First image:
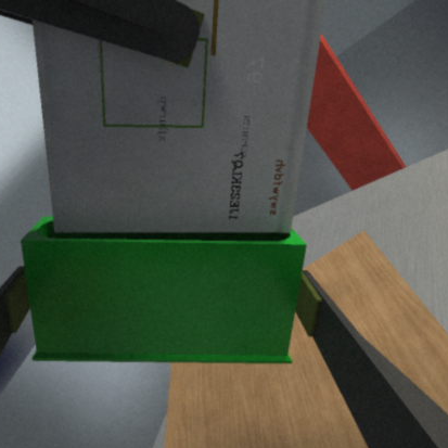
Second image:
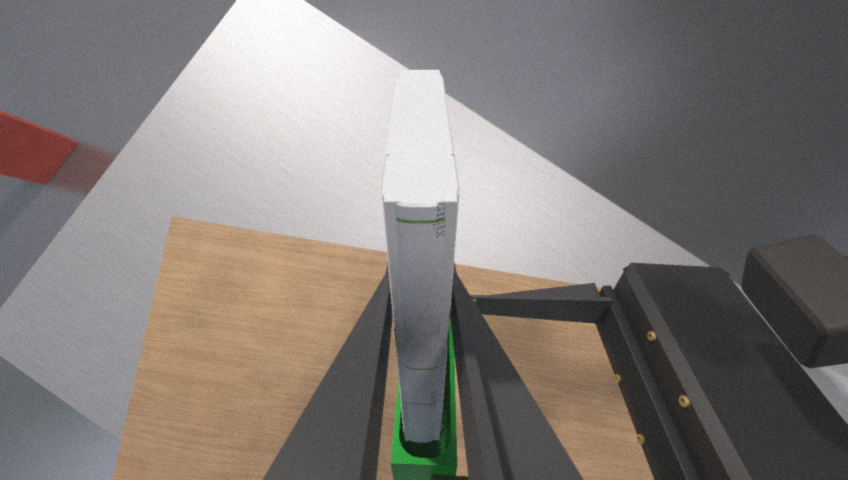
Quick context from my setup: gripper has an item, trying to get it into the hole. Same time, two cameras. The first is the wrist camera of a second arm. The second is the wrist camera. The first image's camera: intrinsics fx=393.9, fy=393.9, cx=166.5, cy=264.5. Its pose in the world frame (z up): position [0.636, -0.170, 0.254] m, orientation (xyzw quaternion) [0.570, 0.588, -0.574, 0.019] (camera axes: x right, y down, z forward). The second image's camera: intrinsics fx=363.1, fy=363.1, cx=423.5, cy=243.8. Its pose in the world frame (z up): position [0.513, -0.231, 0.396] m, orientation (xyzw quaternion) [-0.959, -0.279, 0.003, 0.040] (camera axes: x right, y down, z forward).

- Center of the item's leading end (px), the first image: (171, 226)
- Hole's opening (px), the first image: (164, 229)
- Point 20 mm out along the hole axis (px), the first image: (165, 172)
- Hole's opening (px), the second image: (427, 358)
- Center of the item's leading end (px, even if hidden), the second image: (421, 352)
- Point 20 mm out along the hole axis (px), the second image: (427, 334)
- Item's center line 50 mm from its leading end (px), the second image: (421, 285)
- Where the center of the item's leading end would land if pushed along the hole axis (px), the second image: (421, 353)
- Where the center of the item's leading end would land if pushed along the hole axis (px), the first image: (171, 226)

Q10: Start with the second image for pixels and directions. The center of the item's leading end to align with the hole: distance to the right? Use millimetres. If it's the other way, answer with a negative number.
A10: 2.9

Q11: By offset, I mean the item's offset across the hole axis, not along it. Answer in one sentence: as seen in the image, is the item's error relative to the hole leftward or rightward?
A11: Its error is leftward.

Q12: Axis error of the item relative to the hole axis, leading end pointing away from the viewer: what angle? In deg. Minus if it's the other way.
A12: 0

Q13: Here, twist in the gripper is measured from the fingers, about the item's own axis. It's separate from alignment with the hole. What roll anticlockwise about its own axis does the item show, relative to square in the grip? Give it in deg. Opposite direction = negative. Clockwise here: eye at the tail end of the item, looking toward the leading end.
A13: 0

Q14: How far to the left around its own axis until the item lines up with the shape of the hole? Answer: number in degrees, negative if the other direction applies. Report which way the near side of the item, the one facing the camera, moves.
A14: 3

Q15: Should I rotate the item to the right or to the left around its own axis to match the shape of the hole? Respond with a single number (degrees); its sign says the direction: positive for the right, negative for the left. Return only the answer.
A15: -3

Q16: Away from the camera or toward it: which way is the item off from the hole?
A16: away

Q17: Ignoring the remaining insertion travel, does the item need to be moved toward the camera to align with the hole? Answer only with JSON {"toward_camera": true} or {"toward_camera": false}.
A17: {"toward_camera": true}
